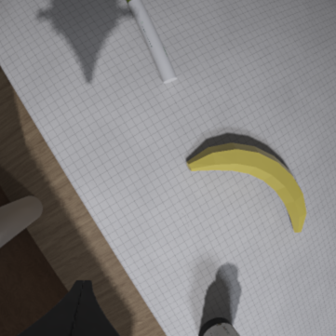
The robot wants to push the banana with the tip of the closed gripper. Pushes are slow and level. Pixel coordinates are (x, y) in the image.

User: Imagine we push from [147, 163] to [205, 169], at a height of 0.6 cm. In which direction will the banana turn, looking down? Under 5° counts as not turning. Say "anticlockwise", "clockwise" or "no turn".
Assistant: no turn
